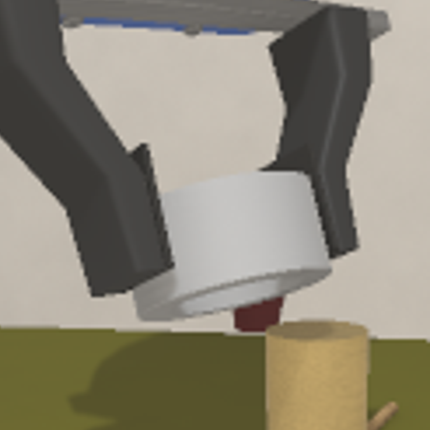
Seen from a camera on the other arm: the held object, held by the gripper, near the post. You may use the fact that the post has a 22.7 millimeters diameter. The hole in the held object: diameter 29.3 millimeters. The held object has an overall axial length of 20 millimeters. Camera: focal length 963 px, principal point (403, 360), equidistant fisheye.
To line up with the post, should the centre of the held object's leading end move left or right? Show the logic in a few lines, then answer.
Lower end at (235, 296), post at (316, 329)
Gap along the axis ≈ 8.8 mm
Pushed straight on, it lands at (236, 337)
Its miss has a component of 80.8 px left
Scale that way ≈ 4.64 px/mm
Offset = 80.8 / 4.64 = 17.4 mm
Answer: right
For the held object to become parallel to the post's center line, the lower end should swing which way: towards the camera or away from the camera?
away
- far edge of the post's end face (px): (314, 320)
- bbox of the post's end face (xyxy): [265, 320, 368, 340]
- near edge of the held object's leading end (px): (223, 284)
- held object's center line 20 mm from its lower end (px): (214, 205)
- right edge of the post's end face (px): (368, 329)
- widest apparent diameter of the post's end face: 103 px
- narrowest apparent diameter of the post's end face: 21 px
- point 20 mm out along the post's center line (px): (317, 239)
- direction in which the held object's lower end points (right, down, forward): [0.25, 0.97, -0.02]
